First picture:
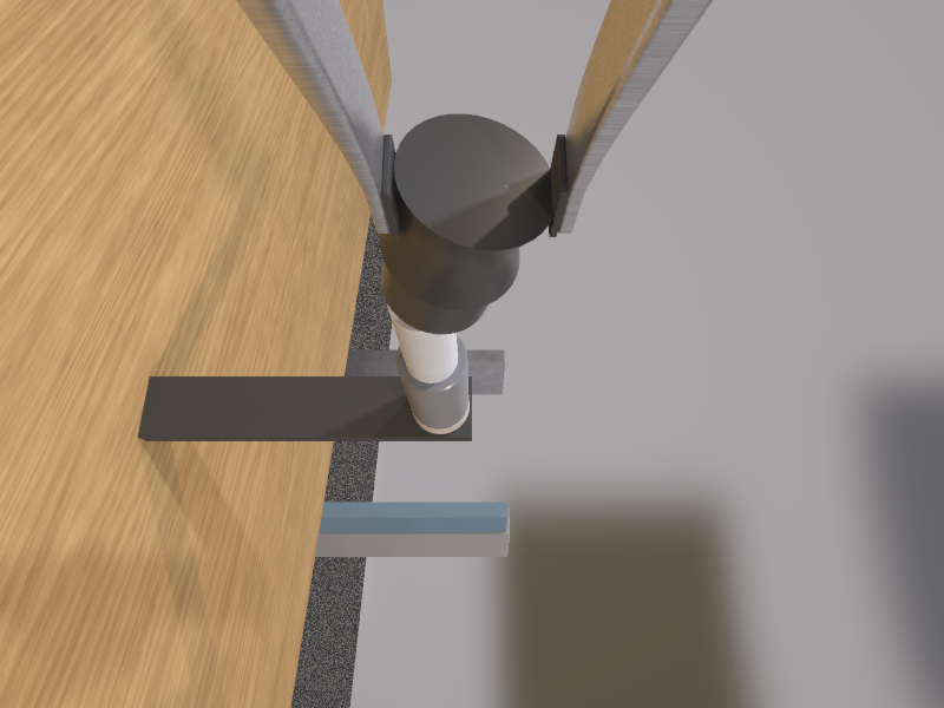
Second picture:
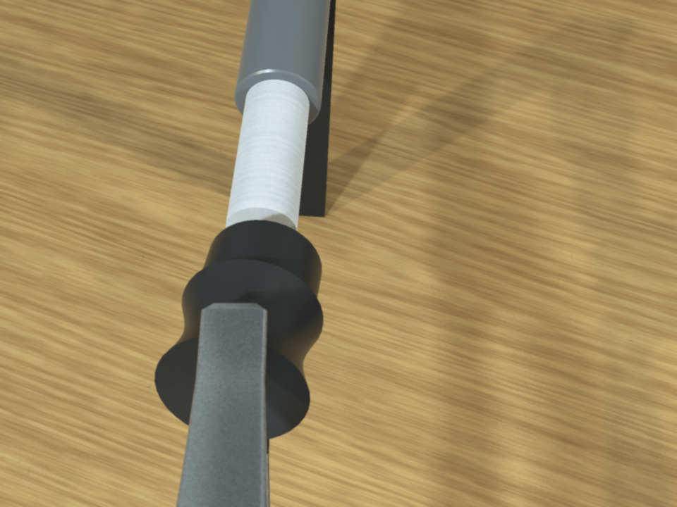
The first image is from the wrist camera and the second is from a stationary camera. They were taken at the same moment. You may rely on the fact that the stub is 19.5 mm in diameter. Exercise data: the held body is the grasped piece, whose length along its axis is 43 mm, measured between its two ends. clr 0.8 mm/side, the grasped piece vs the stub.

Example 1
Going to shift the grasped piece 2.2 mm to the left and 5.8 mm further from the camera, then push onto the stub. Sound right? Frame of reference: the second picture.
Not yet. Tilt the grasped piece's rear end 5 degrees to the right and 14 degrees further from the camera, pivoting on its leading end. Then make that move, and push it straight on.
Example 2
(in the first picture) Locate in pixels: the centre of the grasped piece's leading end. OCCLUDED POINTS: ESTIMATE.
(436, 285)
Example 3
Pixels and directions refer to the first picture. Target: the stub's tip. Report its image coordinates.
(420, 300)
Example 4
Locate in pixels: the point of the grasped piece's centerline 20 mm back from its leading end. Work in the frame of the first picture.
(452, 243)
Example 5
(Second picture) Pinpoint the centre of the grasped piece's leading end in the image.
(265, 264)
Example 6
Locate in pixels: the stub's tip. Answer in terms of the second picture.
(261, 229)
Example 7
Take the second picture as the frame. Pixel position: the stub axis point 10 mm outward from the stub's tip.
(257, 259)
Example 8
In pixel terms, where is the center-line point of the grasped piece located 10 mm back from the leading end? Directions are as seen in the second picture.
(258, 290)
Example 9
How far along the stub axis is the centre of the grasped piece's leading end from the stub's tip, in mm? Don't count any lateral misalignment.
15.3 mm
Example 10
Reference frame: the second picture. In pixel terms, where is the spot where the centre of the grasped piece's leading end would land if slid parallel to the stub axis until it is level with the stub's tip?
(271, 217)
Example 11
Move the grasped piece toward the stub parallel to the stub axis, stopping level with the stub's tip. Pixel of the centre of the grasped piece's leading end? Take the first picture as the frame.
(439, 309)
